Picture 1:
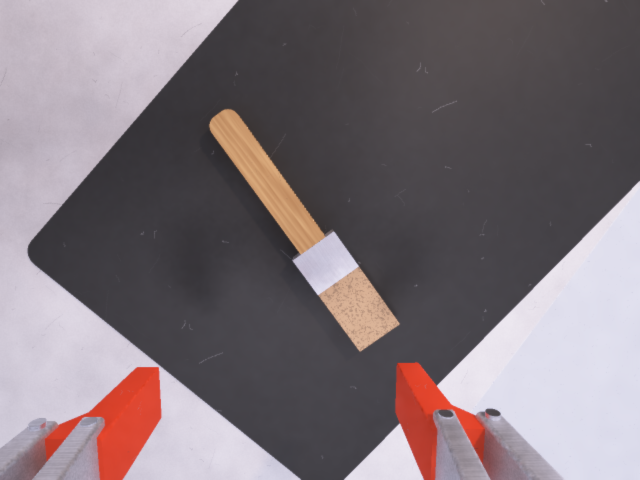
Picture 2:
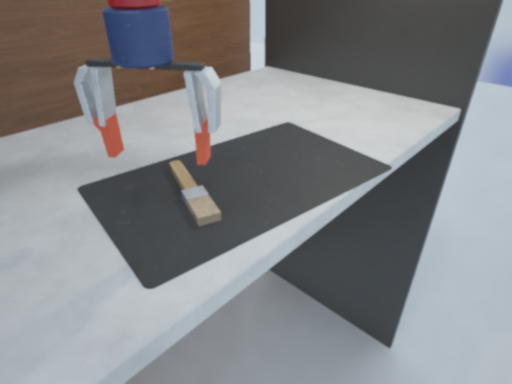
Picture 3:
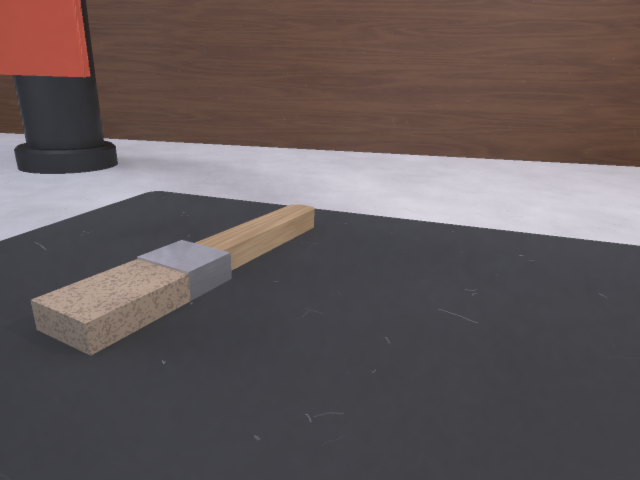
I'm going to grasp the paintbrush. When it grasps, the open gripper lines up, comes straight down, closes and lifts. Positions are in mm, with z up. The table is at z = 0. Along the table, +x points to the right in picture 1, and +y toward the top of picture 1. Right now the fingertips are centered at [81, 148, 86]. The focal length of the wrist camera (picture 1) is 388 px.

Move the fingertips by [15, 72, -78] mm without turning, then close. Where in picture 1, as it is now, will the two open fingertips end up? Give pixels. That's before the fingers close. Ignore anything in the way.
[227, 210] and [393, 210]

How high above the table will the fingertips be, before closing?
8 mm

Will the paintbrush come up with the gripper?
Yes.

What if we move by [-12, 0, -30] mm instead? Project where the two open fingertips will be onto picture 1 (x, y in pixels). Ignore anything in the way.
[157, 361] and [357, 358]

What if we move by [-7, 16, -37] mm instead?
[170, 324] and [365, 322]

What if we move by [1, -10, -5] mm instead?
[169, 408] and [395, 403]

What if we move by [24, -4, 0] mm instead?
[219, 400] and [451, 395]

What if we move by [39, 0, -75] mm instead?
[270, 327] and [430, 326]

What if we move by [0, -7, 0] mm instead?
[161, 409] and [395, 404]

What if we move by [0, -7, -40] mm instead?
[189, 365] and [377, 362]

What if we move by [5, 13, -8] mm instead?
[176, 355] and [403, 352]
